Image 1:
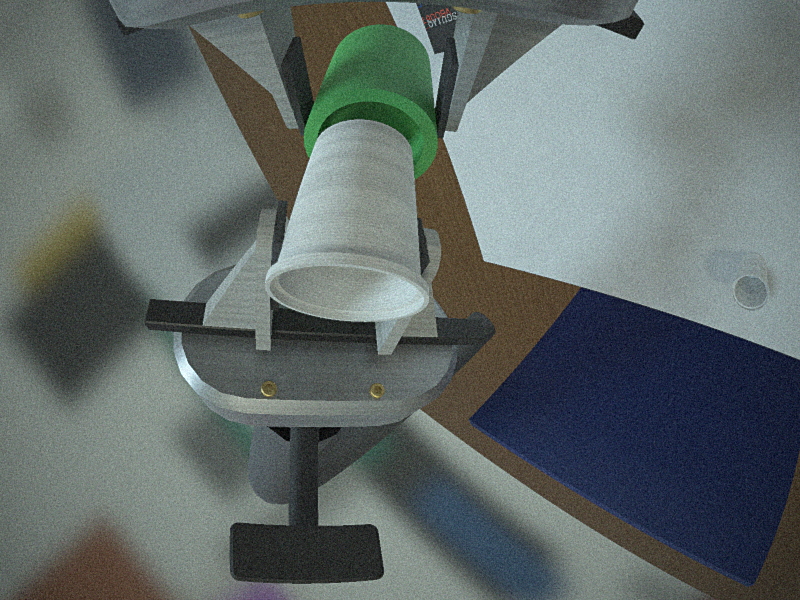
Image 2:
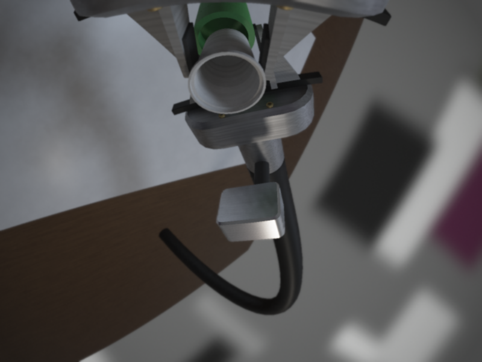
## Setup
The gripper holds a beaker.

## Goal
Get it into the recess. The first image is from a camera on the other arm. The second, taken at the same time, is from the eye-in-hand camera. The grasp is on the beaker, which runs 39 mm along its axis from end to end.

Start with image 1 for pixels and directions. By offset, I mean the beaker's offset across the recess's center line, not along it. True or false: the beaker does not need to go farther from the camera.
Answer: False
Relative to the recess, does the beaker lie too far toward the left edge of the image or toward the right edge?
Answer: It lies too far toward the left edge.
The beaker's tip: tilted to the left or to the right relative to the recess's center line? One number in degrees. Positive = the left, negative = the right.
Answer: 0
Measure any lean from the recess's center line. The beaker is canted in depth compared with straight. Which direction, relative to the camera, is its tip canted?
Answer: Toward the camera
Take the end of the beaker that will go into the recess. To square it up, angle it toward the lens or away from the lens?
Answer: Away from the lens
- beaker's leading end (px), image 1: [362, 156]
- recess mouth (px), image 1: [370, 145]
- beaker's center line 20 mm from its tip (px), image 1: [354, 220]
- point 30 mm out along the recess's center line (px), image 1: [360, 230]
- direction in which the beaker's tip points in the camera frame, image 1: [0.04, -0.94, 0.33]
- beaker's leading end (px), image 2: [226, 48]
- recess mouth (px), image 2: [223, 39]
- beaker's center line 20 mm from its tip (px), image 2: [226, 64]
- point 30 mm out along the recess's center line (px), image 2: [223, 67]
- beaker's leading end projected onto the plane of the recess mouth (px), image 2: [226, 42]
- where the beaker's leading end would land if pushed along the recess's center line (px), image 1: [365, 137]
